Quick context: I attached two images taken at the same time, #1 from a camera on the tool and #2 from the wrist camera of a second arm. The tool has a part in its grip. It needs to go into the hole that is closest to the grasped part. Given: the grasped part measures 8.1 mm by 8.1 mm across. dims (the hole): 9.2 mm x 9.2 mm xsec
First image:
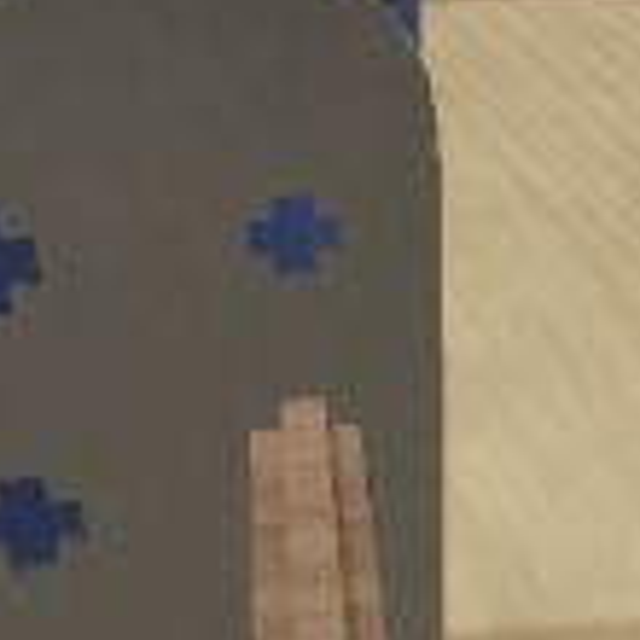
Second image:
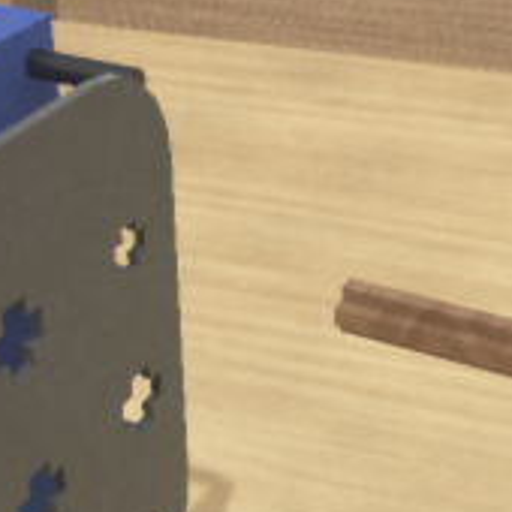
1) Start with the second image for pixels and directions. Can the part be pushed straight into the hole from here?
Yes. It's lined up and straight, so slide it straight in.

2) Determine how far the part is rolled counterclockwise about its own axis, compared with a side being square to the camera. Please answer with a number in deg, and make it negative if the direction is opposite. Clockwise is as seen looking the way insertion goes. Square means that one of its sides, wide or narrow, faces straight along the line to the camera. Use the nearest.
34
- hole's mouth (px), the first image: (293,238)
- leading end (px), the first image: (306,445)
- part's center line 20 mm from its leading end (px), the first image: (317,604)
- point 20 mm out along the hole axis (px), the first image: (300,328)
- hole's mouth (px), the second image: (130,248)
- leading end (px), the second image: (345,304)
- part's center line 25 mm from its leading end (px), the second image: (498,344)
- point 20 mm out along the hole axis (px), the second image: (233,275)
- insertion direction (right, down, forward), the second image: [-0.87, -0.30, 0.39]
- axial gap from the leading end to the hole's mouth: 40 mm
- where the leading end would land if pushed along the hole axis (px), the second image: (130,248)
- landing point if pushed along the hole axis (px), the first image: (291,237)
